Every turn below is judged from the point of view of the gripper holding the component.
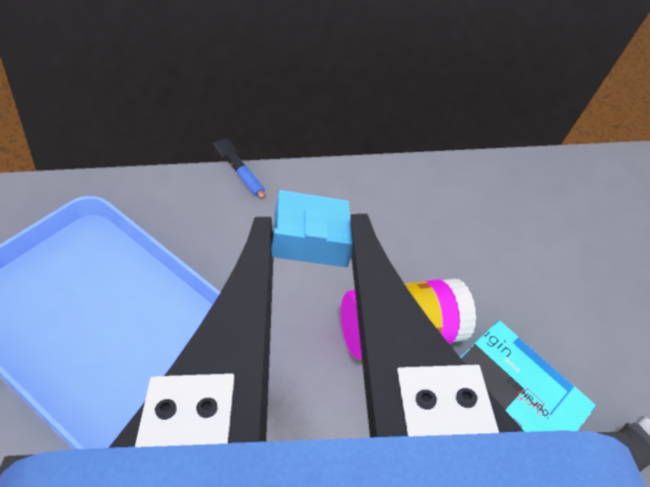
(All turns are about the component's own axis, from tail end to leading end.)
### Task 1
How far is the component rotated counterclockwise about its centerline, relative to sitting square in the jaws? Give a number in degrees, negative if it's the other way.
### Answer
-13
